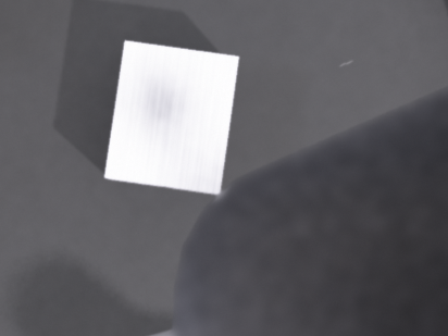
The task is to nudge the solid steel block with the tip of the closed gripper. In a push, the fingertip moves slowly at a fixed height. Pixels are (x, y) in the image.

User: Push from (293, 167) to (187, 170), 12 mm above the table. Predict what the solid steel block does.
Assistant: It slides, and turns clockwise by about 35° (seen from above).
